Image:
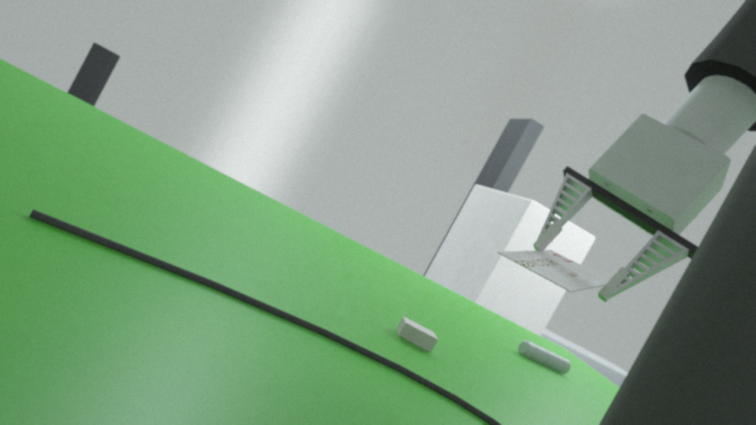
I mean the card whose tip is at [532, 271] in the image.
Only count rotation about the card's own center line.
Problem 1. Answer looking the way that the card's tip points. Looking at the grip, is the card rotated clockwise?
Yes

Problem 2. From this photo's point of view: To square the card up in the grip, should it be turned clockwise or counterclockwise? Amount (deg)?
Clockwise, 10°

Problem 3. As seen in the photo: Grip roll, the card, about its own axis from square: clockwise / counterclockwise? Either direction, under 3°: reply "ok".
Counterclockwise

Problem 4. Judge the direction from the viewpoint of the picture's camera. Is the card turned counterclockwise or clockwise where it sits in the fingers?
Counterclockwise
